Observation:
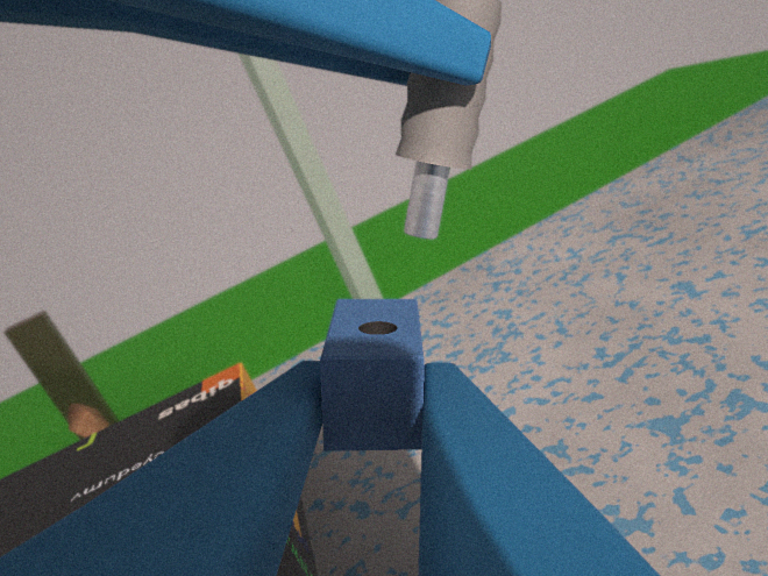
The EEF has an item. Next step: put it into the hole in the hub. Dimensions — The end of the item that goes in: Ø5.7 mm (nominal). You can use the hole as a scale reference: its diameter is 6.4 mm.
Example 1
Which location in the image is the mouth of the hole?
[378, 327]
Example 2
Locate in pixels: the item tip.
[420, 234]
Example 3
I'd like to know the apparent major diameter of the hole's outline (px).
38
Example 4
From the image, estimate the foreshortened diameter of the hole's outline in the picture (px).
13
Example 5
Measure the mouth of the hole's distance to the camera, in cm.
10.8 cm
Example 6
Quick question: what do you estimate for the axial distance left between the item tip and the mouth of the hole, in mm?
16
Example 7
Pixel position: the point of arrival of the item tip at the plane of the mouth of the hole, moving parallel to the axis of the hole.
[419, 323]
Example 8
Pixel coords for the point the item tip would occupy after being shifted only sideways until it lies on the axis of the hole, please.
[377, 237]
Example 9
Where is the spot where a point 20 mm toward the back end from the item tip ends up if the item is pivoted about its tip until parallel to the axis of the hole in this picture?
[421, 108]
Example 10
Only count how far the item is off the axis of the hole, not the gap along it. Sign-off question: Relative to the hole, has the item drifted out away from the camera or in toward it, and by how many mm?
Out away from the camera, 2 mm
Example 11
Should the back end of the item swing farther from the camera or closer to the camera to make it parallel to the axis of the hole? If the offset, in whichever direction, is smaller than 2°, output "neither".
neither
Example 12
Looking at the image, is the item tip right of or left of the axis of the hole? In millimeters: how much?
7 mm right
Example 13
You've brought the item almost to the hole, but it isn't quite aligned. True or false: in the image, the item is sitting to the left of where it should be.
False
